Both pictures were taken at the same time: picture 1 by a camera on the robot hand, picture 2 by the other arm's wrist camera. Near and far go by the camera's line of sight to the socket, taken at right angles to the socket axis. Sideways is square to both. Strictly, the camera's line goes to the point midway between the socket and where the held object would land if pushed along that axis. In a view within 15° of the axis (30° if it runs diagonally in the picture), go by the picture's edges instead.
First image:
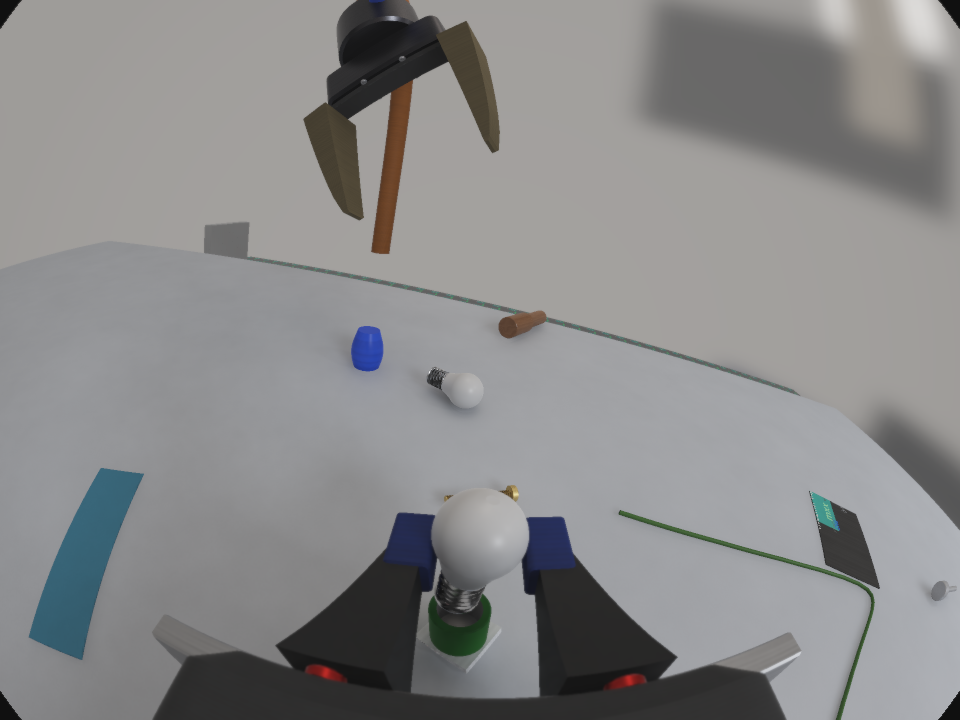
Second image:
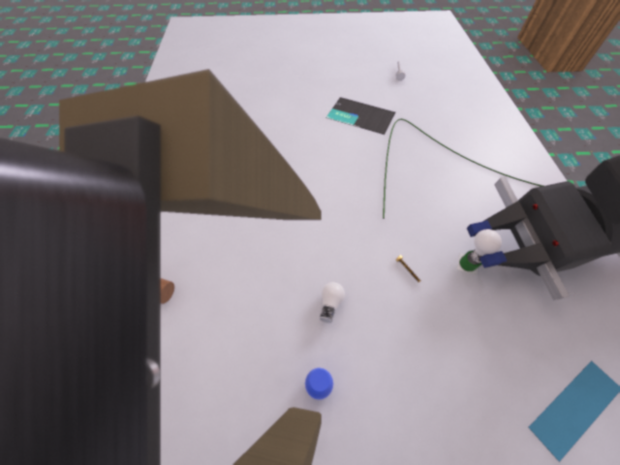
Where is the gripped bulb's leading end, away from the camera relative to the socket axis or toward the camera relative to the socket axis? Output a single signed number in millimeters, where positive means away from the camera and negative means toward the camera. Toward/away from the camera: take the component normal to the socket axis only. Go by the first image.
-0.2
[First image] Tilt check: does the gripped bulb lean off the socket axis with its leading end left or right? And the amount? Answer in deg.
10° left
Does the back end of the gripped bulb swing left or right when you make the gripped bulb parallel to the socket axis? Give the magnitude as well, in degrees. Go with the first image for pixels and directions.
10° left
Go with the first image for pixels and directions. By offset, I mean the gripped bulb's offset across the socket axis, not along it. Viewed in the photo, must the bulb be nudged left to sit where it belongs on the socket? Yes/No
No
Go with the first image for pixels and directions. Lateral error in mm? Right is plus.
-1.2 mm
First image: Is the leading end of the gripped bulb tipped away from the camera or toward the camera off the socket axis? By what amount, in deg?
0°
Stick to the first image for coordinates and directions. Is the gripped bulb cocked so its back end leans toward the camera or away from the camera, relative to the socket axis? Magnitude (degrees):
0°
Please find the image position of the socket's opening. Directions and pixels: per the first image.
[459, 608]
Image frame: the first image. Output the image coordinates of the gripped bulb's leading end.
[455, 596]
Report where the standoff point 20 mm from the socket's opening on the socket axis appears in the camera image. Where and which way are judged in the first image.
[462, 564]
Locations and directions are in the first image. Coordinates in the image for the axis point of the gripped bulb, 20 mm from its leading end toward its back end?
[474, 550]
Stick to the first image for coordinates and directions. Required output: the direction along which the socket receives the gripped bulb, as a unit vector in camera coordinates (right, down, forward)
[-0.07, 0.95, 0.30]
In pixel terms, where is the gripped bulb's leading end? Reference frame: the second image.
[477, 257]
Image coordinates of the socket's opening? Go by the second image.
[474, 258]
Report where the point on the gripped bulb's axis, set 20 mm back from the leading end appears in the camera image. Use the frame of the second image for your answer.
[485, 245]
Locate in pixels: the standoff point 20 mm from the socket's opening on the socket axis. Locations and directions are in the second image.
[483, 250]
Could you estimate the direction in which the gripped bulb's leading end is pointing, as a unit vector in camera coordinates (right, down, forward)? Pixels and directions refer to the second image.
[0.09, 0.59, 0.81]
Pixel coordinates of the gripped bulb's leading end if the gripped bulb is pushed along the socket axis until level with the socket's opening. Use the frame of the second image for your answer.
[475, 259]
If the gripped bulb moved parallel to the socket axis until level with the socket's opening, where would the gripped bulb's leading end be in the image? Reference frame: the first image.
[455, 608]
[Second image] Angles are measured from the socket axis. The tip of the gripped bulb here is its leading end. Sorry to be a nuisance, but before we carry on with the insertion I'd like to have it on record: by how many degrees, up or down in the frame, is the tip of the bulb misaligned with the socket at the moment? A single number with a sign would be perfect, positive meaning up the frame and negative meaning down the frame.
-9°
